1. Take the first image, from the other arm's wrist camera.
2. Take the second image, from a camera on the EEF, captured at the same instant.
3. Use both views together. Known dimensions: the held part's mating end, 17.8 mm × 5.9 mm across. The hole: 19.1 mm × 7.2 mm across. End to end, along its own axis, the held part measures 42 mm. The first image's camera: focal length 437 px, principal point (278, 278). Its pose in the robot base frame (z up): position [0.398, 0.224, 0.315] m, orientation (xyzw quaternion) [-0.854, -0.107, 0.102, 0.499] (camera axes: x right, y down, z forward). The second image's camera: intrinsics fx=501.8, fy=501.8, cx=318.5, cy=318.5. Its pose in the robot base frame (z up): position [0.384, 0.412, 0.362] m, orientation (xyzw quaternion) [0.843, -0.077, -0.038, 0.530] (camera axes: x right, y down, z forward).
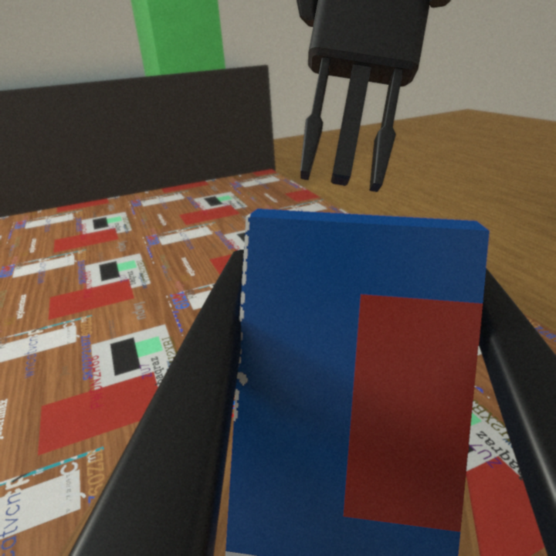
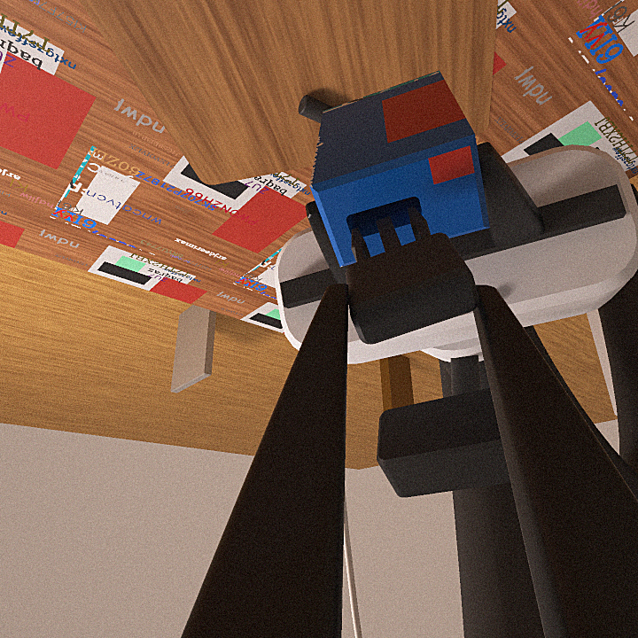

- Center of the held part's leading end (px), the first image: (339, 181)
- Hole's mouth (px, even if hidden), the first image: (335, 217)
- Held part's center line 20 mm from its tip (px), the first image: (357, 85)
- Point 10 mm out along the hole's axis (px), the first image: (339, 166)
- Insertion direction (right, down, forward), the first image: [-0.07, 1.00, 0.06]
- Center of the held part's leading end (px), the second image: (386, 228)
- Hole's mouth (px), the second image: (384, 218)
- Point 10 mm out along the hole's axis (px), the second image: (386, 237)
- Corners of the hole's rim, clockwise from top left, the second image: (344, 216), (418, 195), (424, 220), (352, 239)
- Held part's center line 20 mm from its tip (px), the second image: (397, 260)
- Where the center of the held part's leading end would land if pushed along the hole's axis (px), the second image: (384, 215)
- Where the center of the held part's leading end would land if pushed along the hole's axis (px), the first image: (337, 217)
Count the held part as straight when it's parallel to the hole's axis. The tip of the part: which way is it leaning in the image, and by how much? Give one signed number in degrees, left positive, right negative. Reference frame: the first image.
6°
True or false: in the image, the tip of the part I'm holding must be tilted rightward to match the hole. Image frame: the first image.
True
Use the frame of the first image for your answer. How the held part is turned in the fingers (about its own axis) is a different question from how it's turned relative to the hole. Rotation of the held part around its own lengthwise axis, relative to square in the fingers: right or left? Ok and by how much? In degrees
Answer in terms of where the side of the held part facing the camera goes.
21 degrees right
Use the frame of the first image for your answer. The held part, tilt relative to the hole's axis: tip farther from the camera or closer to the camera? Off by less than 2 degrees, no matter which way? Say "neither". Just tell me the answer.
Closer
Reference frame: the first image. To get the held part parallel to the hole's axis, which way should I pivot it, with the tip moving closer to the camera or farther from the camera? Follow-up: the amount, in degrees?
7 degrees farther
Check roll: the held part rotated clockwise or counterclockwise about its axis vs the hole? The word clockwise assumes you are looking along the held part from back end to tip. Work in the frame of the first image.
Counterclockwise
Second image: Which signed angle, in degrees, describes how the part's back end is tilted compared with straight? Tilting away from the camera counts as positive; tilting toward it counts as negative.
-8°
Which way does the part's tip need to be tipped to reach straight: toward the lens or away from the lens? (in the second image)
Toward the lens, by 8°.
